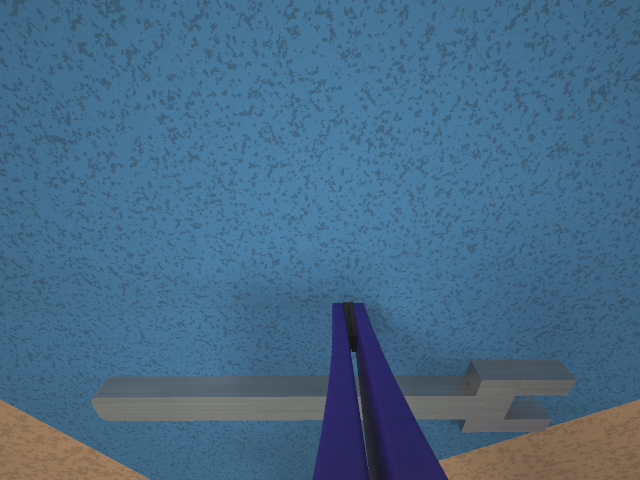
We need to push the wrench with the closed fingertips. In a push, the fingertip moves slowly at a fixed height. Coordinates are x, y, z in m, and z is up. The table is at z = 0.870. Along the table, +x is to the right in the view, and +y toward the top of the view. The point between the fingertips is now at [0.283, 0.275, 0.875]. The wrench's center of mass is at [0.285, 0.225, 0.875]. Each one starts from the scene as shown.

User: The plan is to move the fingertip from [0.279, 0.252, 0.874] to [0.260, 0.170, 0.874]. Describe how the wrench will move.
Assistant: It slides, and turns counterclockwise by about 35° (seen from above).

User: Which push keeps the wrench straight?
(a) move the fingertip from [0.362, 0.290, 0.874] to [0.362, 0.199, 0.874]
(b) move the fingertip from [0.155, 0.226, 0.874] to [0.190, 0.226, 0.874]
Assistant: (b)

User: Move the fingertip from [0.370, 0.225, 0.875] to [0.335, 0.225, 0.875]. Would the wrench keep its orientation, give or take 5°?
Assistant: Yes

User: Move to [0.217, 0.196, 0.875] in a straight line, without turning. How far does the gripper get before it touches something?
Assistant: About 0.049 m

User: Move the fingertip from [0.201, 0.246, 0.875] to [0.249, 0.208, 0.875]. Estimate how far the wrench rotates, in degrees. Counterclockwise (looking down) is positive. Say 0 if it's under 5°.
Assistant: 18

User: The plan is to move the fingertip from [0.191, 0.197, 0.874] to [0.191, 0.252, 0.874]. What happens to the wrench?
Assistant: It slides, and turns clockwise by about 15° (seen from above).

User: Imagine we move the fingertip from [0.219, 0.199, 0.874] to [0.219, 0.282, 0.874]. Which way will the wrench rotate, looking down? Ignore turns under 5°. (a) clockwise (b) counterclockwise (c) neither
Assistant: a

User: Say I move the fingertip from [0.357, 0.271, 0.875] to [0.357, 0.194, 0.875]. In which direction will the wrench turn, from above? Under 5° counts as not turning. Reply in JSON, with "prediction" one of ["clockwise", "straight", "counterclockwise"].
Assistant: {"prediction": "clockwise"}

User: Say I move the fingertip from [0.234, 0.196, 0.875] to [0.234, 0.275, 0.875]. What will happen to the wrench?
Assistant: It slides, and turns clockwise by about 30° (seen from above).

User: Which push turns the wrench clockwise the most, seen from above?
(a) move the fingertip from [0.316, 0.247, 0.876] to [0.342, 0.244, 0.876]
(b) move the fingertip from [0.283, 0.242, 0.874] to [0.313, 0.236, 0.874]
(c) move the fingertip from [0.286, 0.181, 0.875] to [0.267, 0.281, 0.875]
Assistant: (c)
